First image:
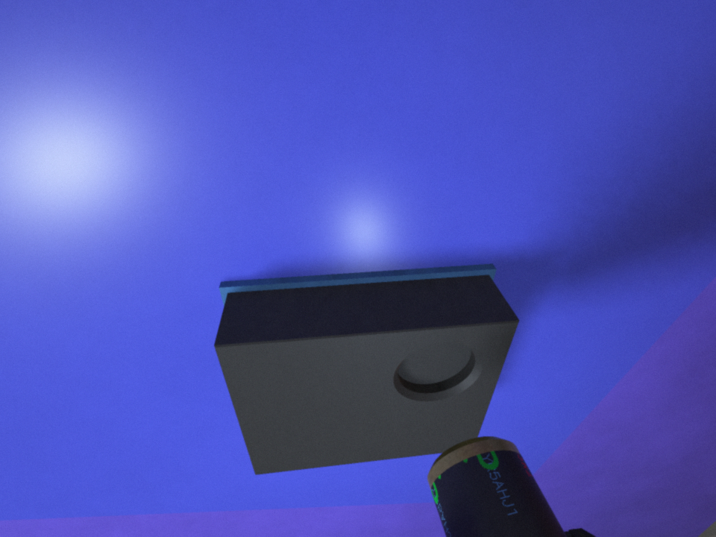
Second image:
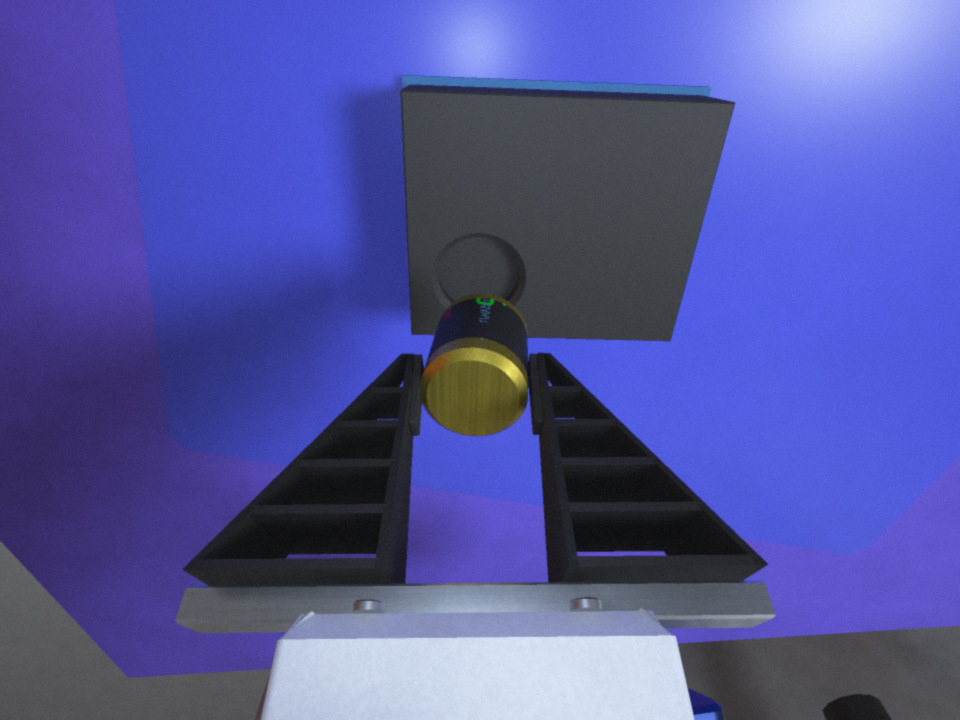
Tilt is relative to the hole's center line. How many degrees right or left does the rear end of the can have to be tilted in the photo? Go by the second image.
5° right.

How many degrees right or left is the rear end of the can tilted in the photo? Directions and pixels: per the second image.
5° left.

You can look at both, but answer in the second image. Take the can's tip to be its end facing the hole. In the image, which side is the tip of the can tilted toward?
Right

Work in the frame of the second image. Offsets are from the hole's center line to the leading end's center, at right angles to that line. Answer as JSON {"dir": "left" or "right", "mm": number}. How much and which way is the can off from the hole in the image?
{"dir": "right", "mm": 1}

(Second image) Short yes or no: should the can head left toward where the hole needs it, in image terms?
Yes

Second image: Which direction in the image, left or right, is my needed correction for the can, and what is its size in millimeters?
Left, 1 mm

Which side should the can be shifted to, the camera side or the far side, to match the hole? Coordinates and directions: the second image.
The camera side, 3 mm.

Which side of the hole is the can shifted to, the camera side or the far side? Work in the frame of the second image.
The far side, 3 mm.

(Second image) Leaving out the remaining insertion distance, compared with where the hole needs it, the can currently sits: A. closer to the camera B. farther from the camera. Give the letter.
B
